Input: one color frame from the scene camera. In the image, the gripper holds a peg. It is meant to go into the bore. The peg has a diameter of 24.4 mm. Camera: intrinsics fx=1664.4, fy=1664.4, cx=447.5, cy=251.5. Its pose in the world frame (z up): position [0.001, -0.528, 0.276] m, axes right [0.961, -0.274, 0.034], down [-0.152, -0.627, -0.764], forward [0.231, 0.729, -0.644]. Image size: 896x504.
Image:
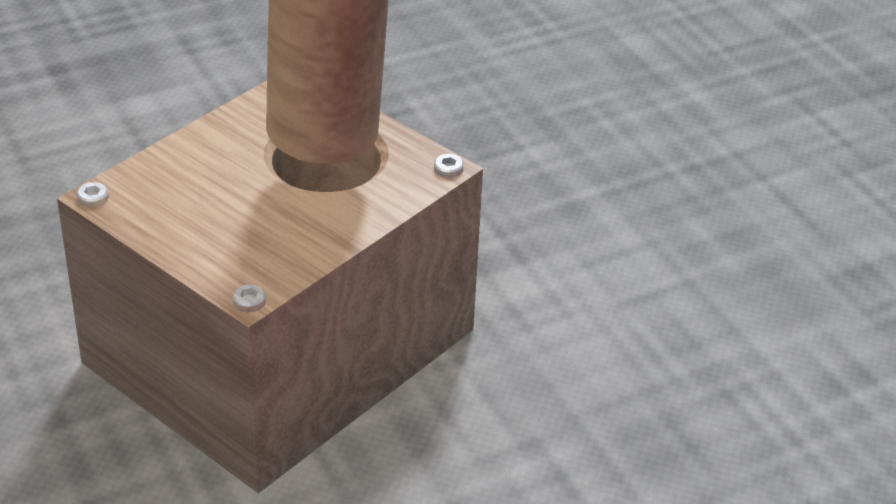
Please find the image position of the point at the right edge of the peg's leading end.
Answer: (371, 134)

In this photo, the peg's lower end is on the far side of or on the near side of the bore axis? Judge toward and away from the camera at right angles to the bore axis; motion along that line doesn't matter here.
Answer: near side

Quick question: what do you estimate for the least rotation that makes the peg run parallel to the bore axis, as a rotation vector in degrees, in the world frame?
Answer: [-3, -3, 0]

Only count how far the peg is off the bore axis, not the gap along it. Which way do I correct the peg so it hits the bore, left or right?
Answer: right

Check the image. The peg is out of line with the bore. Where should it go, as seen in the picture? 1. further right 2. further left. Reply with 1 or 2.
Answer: 1

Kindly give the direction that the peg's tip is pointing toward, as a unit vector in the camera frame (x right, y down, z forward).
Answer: [-0.09, 0.74, 0.67]

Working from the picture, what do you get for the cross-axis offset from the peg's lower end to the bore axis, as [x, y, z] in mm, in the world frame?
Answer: [2.6, 8.2, 0.0]

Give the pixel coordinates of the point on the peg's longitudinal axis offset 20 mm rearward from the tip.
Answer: (325, 57)

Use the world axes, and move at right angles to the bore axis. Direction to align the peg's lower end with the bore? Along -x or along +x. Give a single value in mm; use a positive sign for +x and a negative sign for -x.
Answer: 3

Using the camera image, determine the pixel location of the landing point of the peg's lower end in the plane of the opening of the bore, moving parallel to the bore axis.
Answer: (322, 176)

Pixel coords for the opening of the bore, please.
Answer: (326, 153)

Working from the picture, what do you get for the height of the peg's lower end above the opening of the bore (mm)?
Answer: 12

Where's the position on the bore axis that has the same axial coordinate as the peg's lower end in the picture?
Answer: (325, 109)

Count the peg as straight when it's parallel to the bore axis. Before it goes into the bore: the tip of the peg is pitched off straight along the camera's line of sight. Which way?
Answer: Away from the lens

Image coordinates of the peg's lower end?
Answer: (322, 132)

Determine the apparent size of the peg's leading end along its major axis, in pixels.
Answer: 100

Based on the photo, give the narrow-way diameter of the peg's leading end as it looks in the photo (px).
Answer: 61

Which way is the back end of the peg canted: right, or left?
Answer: It's canted right.

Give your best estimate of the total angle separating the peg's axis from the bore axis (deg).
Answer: 4
